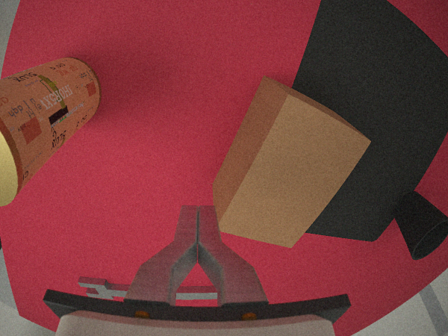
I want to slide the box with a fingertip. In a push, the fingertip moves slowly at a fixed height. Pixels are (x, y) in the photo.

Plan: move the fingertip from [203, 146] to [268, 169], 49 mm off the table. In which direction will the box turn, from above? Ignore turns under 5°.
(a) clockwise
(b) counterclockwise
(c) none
c
